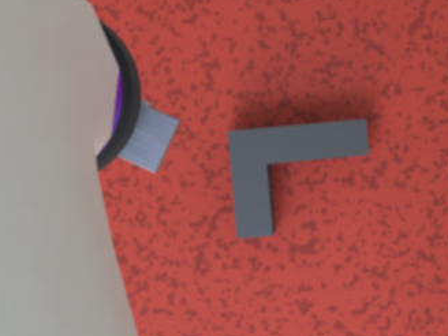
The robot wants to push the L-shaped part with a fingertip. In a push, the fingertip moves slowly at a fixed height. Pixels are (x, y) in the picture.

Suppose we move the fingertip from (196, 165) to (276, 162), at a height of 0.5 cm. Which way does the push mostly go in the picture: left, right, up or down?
right

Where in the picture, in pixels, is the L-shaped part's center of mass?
(284, 162)

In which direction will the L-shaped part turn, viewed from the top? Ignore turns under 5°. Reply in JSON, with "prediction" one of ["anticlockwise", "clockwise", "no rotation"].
{"prediction": "no rotation"}
